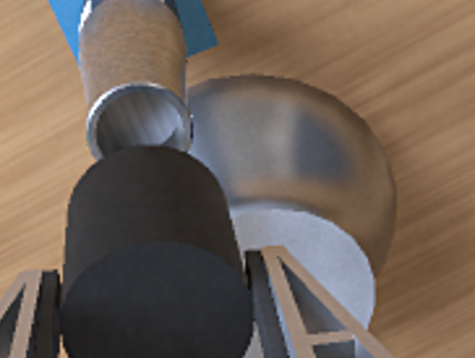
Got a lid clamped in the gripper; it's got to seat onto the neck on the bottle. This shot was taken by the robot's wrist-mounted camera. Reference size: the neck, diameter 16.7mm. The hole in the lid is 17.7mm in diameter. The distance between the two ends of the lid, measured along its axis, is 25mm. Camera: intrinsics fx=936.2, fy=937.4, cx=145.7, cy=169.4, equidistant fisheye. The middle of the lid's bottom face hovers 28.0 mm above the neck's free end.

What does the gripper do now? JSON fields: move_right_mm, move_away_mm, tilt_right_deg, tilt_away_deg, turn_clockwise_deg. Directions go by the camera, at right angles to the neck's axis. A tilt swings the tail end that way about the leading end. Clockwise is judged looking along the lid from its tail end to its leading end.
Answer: {"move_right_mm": -0.1, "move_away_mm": 0.0, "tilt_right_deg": 0, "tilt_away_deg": 0, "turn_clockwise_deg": 0}

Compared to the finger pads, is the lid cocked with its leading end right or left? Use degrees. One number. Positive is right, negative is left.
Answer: -1

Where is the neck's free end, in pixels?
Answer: [139, 133]

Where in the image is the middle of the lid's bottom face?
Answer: [147, 217]

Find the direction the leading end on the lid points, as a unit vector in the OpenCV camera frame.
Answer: [-0.04, -0.42, 0.91]

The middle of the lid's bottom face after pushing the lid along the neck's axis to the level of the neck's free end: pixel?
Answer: [140, 133]

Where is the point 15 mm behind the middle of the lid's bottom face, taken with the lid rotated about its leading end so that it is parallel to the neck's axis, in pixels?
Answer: [153, 279]
